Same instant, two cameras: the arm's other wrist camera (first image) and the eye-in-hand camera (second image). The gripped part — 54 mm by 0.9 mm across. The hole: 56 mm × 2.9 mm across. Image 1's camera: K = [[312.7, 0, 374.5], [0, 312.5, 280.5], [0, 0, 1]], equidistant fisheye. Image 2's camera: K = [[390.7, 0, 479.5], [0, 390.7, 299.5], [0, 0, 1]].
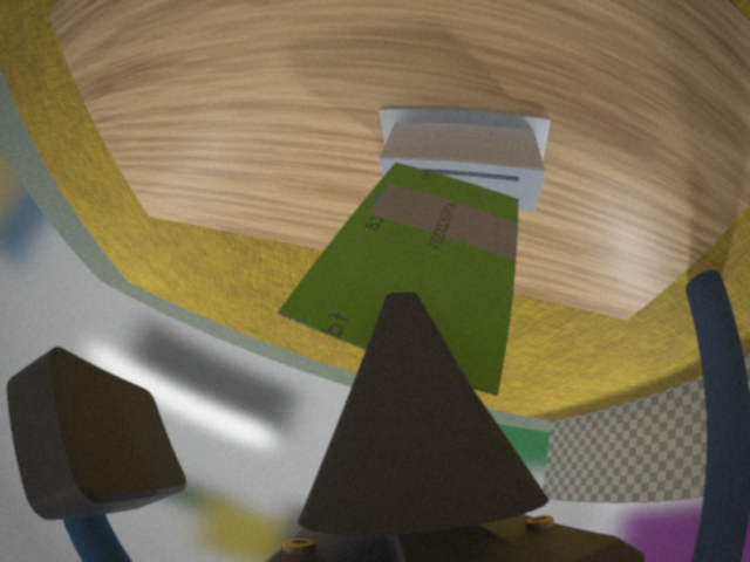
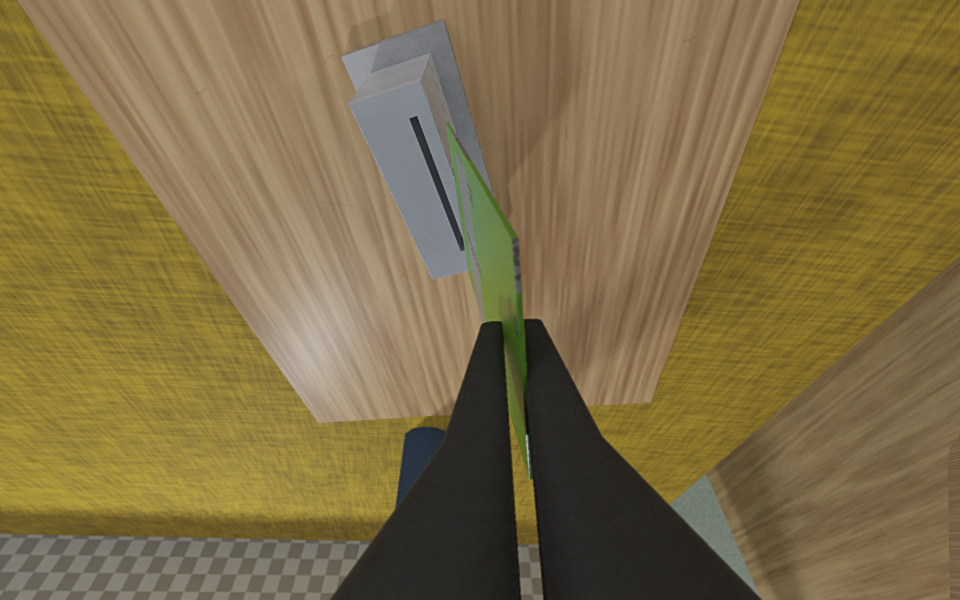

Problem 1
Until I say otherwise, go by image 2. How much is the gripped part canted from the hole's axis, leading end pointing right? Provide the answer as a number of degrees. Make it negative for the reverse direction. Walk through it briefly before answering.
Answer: Leading end at x=459, y=205
50 mm back along its center line: x=485, y=278
If it were straight, that would be at x=454, y=306
The difference has a component of 27.1 px right
At about 4.07 px/mm, that's 27.1 / 4.07 = 6.7 mm
Its tail end leans asin(6.7 / 50) = 8° that way, so its leading end points left
Answer: -8
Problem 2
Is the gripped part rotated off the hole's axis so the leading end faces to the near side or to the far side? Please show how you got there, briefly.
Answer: Leading end at x=459, y=205
50 mm back along its center line: x=485, y=278
If it were straight, that would be at x=454, y=306
The difference has a component of 26.8 px to the near side
At about 3.07 px/mm, that's 26.8 / 3.07 = 8.7 mm
Its tail end leans asin(8.7 / 50) = 10° that way, so its leading end points to the far side
Answer: Far side
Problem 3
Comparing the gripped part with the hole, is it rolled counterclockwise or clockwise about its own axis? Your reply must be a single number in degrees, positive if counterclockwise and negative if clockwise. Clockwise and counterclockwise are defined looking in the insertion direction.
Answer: -10
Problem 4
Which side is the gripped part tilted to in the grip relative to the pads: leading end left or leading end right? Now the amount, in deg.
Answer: Left, 11 degrees
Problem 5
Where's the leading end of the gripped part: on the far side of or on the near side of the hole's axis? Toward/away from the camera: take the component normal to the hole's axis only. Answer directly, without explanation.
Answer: Near side
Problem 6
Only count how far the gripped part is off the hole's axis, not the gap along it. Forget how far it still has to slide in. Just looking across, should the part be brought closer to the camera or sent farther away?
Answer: farther away
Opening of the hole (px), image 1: x=459, y=173
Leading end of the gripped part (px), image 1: x=456, y=179
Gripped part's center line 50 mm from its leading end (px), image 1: x=426, y=253
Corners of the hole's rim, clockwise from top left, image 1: x=400, y=167, x=519, y=176, x=518, y=181, x=401, y=172
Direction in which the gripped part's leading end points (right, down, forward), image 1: [0.37, -0.68, 0.63]
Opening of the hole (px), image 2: x=441, y=192
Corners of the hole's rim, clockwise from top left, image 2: x=409, y=118, x=417, y=115, x=467, y=249, x=460, y=251
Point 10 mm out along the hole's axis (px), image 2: x=440, y=205
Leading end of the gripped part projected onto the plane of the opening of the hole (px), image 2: x=460, y=185
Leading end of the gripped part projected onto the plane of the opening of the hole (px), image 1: x=458, y=159
